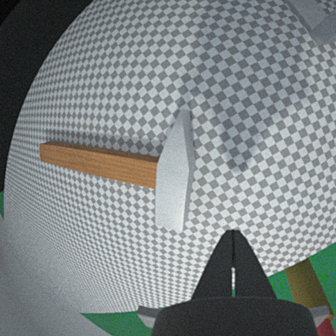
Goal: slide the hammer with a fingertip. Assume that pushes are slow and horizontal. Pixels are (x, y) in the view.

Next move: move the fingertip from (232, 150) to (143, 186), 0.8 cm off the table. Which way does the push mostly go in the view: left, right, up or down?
left

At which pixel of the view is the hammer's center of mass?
(163, 178)

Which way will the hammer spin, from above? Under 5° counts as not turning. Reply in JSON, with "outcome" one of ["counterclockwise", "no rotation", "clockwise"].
{"outcome": "no rotation"}
